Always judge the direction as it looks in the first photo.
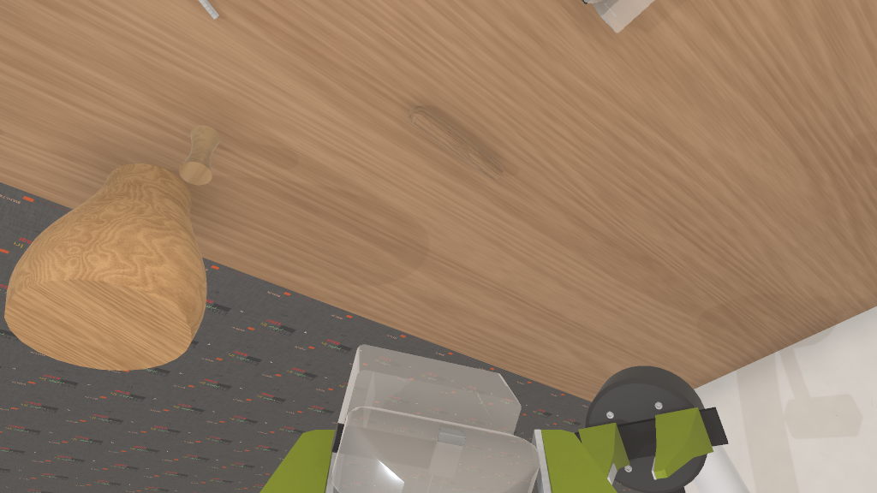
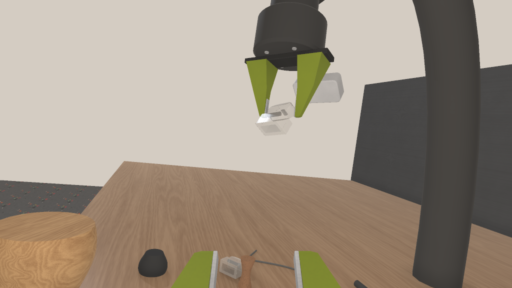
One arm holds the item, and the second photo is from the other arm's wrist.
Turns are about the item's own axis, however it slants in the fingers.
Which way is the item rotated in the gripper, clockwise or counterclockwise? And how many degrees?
clockwise, 15 deg
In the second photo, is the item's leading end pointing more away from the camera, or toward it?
toward
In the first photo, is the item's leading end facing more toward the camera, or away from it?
away
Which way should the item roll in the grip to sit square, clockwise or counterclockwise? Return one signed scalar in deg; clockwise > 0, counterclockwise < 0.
-15
